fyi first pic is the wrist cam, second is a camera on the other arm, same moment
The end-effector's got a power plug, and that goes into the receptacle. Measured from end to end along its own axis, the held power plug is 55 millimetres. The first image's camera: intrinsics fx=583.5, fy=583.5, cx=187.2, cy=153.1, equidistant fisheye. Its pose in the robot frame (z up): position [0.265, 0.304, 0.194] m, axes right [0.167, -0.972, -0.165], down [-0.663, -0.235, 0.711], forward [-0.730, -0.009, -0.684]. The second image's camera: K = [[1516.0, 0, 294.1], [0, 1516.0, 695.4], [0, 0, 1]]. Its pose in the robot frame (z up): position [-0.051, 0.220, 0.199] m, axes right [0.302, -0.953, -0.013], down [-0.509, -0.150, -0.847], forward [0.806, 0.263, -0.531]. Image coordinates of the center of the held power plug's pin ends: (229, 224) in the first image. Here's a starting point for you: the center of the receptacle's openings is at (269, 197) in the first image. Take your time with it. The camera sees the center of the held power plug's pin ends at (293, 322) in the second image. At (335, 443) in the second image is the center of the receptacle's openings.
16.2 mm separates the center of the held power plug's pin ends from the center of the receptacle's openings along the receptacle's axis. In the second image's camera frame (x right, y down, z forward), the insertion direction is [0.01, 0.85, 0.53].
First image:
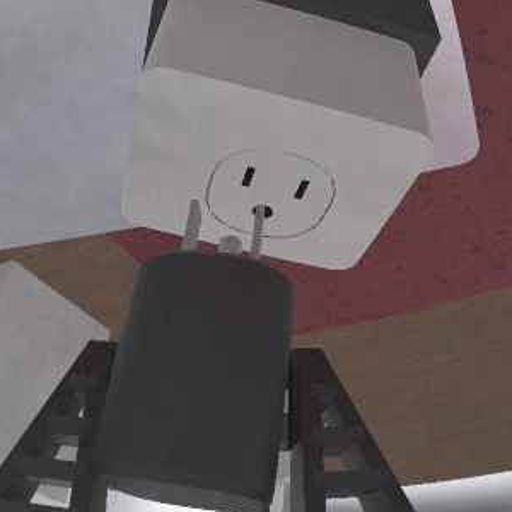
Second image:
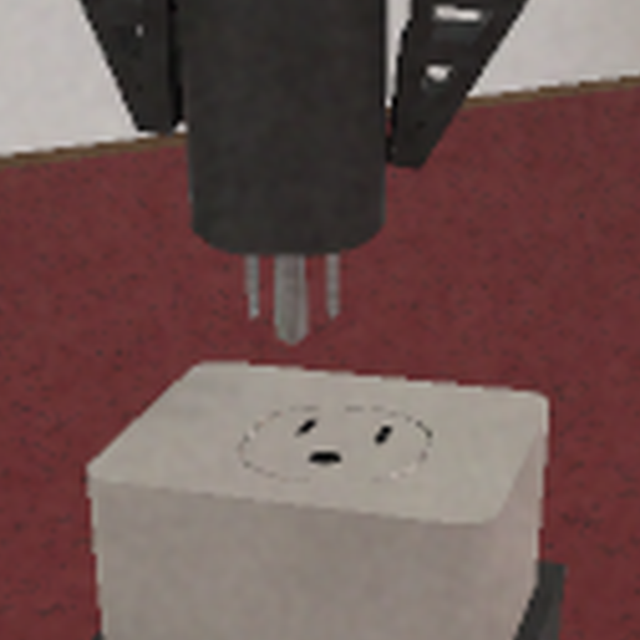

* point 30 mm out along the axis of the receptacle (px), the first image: (257, 309)
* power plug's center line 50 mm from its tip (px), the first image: (189, 470)
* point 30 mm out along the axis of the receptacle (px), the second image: (336, 251)
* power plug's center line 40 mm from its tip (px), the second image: (285, 52)
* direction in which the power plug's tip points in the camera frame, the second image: [0.02, 0.81, 0.59]
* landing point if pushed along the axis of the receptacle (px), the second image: (294, 419)
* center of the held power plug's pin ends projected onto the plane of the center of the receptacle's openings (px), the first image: (238, 167)

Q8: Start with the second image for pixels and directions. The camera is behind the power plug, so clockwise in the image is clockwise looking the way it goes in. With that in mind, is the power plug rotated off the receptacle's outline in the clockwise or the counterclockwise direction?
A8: It's rotated off in the counterclockwise direction.

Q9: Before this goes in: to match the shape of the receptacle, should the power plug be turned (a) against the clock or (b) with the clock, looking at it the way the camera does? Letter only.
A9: b

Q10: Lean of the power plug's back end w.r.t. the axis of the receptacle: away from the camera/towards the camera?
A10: towards

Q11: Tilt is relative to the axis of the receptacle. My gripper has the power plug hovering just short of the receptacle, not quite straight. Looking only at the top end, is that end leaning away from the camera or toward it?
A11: Toward the camera.

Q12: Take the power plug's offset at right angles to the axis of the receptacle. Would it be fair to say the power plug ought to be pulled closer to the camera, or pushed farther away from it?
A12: pulled

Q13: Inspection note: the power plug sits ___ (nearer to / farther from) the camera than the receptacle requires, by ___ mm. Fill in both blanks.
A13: Farther from, 10 mm

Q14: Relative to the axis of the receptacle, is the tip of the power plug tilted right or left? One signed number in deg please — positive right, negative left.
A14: 1
